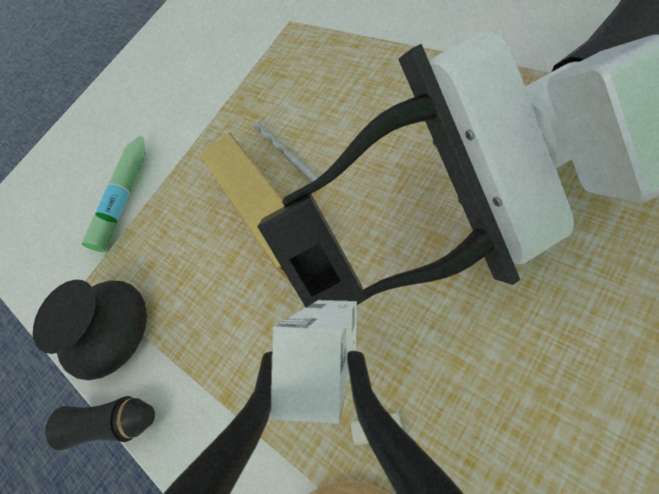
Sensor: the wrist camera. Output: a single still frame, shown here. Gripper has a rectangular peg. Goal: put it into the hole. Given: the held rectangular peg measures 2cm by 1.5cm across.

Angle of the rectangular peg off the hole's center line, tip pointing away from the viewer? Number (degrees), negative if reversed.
17
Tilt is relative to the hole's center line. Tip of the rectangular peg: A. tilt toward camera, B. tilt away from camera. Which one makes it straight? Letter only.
A
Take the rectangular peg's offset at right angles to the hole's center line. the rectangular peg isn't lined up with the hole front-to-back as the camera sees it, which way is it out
back, away from the camera
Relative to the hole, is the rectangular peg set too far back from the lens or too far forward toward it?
Too far back from the lens, 14 mm.
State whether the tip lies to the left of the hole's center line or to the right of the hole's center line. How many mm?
7 mm right
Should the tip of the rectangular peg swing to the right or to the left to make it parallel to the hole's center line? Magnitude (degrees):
7 deg left
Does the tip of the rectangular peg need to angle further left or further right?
Further left
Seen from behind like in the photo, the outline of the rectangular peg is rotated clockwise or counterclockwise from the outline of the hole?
clockwise
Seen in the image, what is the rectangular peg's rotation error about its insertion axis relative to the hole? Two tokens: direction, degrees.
clockwise 29
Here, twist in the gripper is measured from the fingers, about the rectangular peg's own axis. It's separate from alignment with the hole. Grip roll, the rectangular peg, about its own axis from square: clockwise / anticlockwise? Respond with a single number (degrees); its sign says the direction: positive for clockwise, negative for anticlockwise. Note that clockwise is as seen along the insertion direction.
1
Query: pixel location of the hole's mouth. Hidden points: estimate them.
(315, 270)
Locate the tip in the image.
(336, 326)
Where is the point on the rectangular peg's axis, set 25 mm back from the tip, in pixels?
(329, 337)
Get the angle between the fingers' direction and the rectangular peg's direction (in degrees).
18
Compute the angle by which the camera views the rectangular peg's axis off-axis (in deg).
9
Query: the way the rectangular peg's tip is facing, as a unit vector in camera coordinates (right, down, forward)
[0.11, 0.04, 0.99]
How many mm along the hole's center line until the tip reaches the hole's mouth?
29 mm
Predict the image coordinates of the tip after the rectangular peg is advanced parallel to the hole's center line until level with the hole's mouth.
(333, 300)
